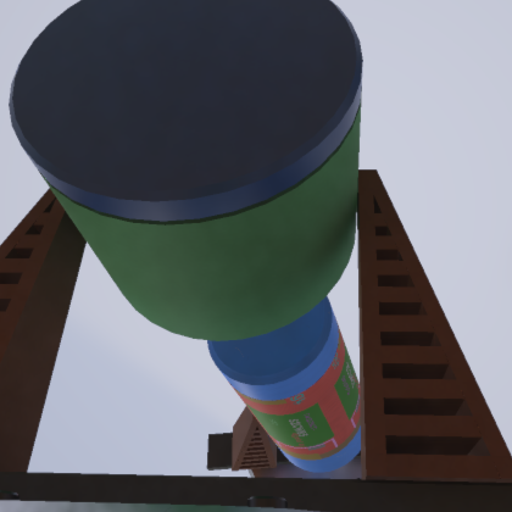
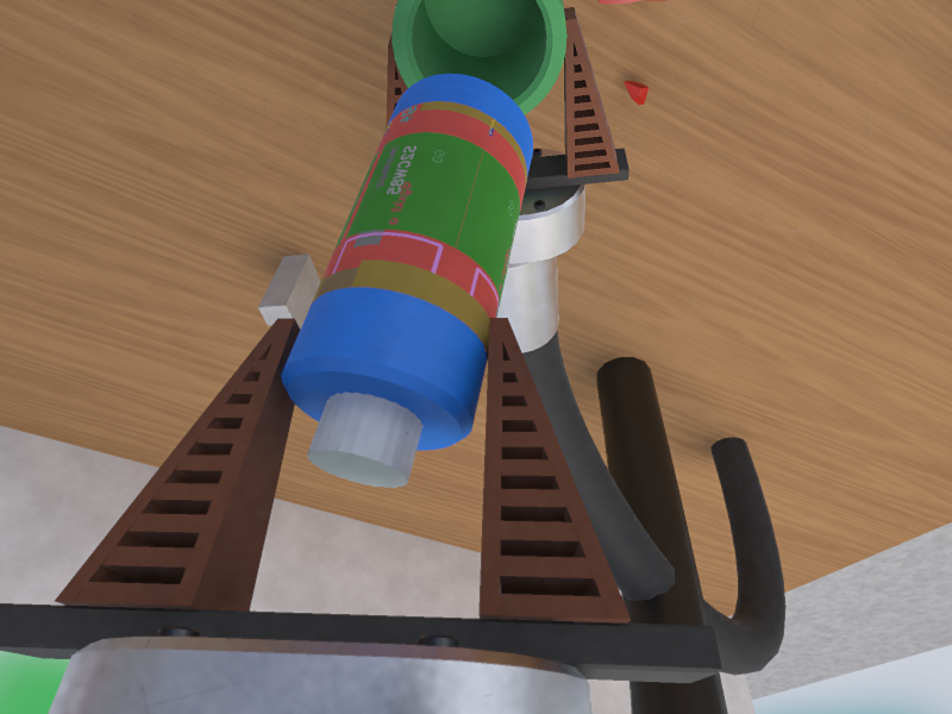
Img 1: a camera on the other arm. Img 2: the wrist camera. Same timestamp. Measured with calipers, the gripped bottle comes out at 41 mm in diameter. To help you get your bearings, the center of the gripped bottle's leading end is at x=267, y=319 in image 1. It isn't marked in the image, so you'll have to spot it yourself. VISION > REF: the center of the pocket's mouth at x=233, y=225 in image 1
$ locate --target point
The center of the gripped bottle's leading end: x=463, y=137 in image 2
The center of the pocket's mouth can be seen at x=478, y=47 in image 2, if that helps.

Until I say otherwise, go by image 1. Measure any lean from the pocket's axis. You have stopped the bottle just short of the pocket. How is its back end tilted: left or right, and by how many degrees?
Right, 8°
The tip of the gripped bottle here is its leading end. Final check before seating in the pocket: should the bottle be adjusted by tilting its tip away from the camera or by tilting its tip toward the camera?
It should be adjusted by tilting its tip 8° toward the camera.
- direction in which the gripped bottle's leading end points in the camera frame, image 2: [0.20, -0.85, 0.49]
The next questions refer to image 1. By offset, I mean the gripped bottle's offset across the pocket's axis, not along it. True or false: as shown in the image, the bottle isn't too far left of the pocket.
True
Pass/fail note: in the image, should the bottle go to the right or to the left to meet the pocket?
To the left
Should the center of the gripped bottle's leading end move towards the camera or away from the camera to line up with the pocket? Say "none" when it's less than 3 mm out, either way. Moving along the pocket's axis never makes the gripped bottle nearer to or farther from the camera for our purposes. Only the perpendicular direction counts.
none
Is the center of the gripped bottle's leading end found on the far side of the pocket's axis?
no
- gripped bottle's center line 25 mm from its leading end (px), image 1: x=286, y=356
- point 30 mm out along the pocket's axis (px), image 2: x=475, y=93
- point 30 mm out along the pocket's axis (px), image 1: x=249, y=284
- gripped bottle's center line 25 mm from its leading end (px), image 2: x=443, y=198
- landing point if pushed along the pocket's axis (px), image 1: x=244, y=230
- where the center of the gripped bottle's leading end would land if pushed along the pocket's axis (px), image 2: x=471, y=53
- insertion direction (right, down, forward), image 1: [-0.03, -0.59, -0.81]
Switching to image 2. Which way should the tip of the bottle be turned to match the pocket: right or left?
Left
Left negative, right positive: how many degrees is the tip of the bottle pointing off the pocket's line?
9°
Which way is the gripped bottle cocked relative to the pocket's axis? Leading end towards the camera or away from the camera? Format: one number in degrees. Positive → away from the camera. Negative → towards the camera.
-7
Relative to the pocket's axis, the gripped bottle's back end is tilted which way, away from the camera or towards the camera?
away
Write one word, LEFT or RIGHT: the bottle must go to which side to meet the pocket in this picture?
RIGHT
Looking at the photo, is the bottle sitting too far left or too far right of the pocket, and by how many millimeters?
Too far left, 2.4 mm
